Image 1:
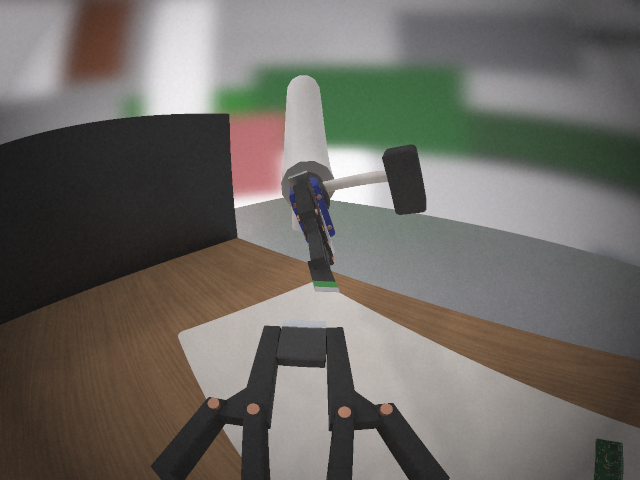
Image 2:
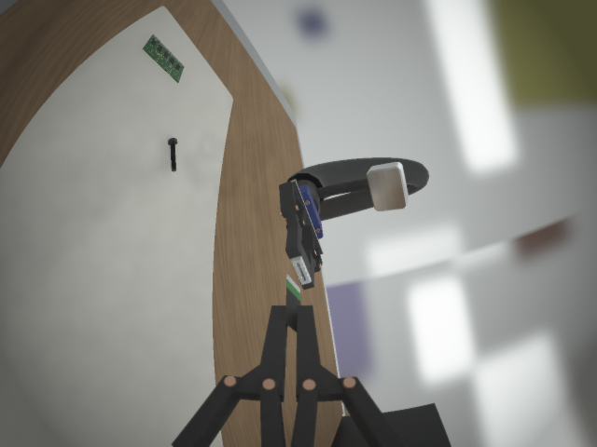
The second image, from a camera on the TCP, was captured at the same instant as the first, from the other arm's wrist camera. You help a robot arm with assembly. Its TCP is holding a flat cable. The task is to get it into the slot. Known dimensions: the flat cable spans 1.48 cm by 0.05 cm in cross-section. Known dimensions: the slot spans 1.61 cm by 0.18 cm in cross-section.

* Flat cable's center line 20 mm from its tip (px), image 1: (321, 272)
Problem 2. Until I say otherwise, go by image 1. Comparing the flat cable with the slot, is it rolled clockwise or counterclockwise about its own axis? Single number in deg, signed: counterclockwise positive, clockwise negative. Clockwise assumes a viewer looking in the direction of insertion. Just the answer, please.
9.8
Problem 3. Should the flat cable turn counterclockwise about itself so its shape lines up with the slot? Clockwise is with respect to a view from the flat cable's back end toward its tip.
No
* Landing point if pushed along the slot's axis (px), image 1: (327, 325)
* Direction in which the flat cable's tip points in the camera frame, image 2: [-0.01, -0.54, 0.84]
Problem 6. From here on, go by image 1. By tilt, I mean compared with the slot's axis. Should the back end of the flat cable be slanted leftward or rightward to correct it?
It should be slanted rightward.
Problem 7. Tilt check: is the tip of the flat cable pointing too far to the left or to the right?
right
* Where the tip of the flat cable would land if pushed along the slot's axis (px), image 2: (296, 259)
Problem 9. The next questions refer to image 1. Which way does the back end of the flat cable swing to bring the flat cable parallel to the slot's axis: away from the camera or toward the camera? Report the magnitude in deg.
Toward, 1.2°
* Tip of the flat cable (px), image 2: (293, 282)
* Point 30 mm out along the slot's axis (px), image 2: (299, 299)
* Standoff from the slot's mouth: 27 mm
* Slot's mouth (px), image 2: (301, 272)
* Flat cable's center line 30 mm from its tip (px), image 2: (293, 324)
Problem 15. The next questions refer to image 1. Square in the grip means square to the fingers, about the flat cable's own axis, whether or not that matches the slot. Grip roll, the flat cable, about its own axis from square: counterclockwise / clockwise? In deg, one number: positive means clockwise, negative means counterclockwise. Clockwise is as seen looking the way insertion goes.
-29.2
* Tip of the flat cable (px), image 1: (327, 291)
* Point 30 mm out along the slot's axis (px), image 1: (308, 287)
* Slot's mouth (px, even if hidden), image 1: (304, 324)
